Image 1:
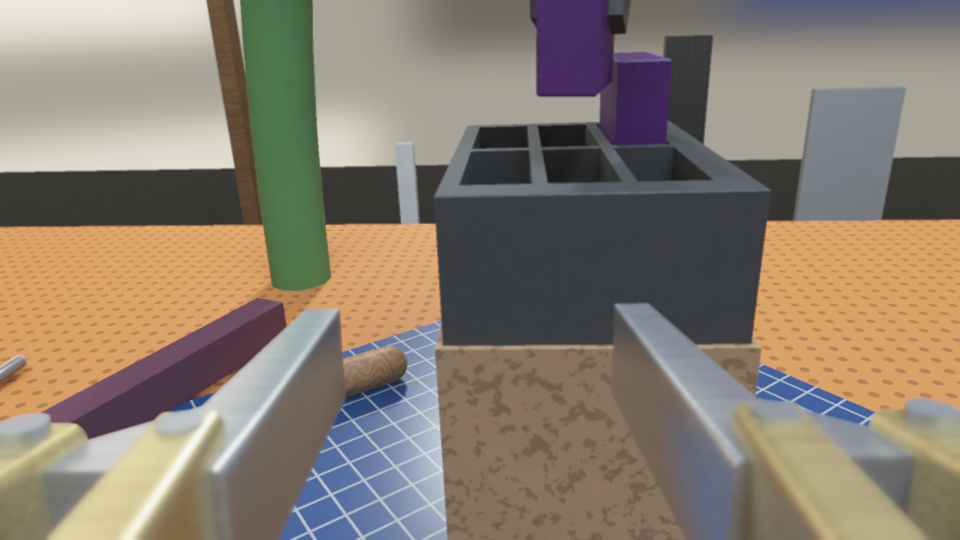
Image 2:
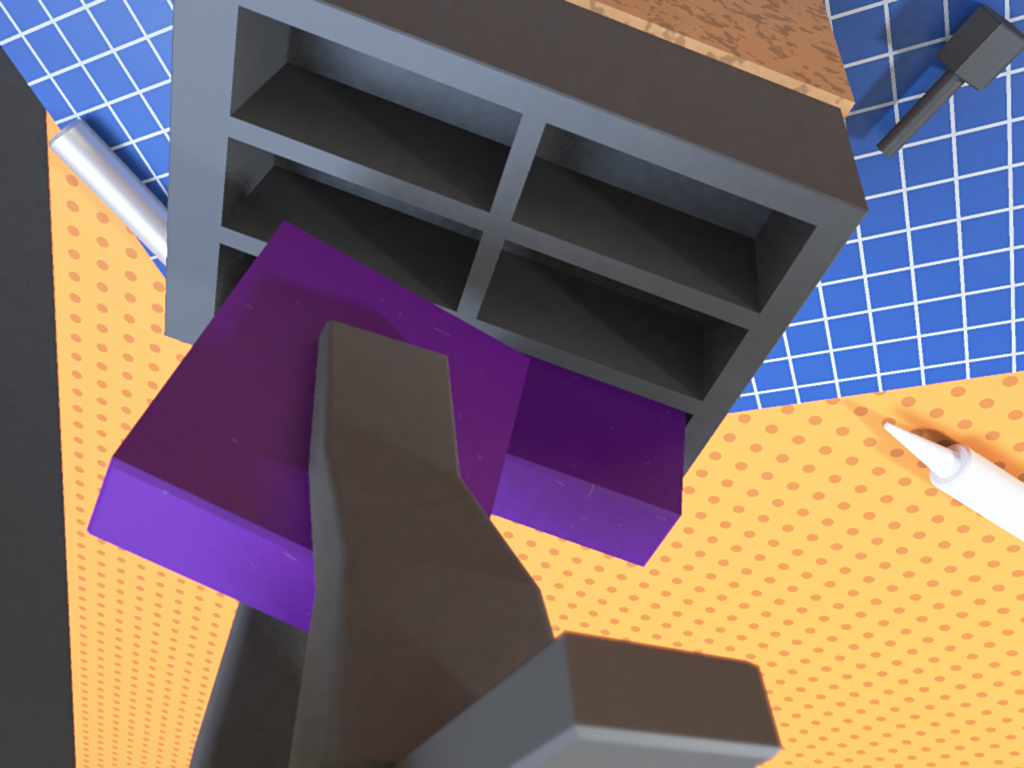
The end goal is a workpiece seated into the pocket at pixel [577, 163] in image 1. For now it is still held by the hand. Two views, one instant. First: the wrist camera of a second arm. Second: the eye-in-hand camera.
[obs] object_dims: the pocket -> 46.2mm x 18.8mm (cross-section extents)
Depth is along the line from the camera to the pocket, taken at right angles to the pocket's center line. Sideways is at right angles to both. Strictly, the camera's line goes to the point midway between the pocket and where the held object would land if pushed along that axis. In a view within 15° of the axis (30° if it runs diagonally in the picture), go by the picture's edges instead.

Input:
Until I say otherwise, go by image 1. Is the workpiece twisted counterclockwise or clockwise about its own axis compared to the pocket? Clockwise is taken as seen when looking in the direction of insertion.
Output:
Clockwise
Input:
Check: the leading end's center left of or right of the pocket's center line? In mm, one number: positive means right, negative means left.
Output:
-0.3
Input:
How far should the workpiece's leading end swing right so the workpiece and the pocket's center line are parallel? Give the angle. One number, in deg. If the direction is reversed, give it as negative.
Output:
1
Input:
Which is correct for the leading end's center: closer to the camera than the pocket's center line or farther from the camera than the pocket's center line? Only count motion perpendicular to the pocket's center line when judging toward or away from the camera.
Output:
Farther
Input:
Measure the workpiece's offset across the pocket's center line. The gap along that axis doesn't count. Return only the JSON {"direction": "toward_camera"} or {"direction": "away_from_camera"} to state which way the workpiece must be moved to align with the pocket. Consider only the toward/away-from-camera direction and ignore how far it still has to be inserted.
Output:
{"direction": "toward_camera"}
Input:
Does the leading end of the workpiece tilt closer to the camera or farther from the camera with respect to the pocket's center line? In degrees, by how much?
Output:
Closer, 1 degree
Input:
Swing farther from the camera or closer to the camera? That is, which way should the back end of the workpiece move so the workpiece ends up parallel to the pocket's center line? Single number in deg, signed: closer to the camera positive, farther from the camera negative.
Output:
1
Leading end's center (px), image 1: (577, 89)
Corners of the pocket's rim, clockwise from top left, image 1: (541, 149), (600, 148), (622, 182), (547, 183)
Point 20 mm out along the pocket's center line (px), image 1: (578, 91)
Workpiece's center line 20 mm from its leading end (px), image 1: (579, 17)
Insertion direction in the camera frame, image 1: [0.03, 0.93, 0.36]
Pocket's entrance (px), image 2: (348, 228)
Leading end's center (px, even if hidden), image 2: (392, 322)
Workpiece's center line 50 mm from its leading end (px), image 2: (276, 570)
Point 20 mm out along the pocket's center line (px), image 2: (307, 290)
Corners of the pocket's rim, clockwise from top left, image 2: (228, 136), (483, 231), (456, 312), (220, 226)
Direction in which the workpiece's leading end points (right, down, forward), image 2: [0.17, -0.65, 0.74]
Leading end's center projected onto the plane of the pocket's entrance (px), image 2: (422, 260)
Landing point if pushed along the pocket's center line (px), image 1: (576, 154)
